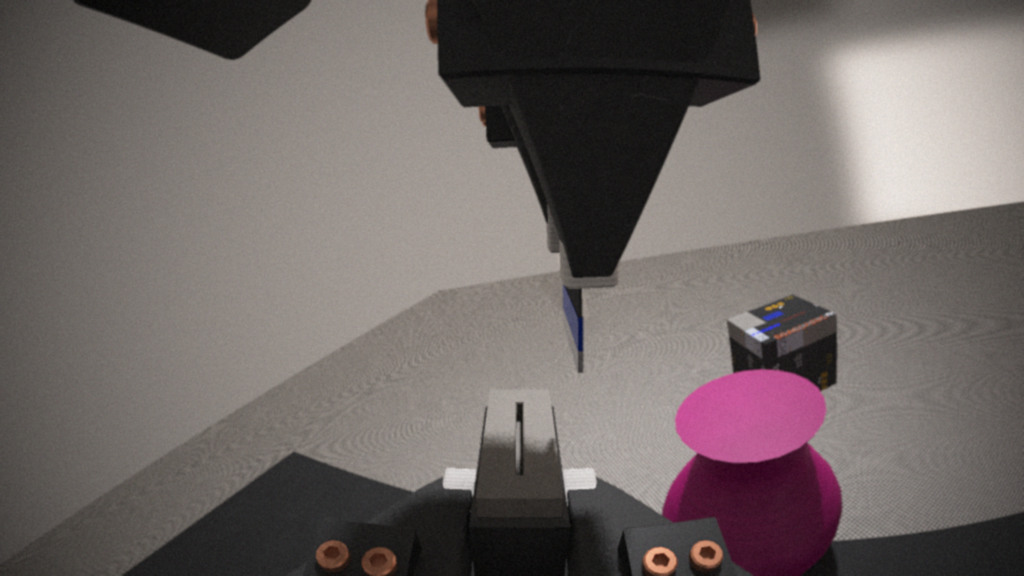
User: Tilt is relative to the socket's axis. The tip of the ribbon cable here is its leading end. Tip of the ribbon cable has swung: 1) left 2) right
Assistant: 2
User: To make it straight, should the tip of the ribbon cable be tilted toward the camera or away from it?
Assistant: The tip should be tilted 2° away from the camera.
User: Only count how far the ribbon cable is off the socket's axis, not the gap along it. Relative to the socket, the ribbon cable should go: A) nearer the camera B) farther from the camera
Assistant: A
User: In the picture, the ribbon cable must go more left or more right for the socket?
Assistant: More left
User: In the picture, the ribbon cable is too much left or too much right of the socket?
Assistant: Too much right
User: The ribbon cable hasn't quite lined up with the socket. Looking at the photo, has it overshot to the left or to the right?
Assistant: It has overshot to the right.
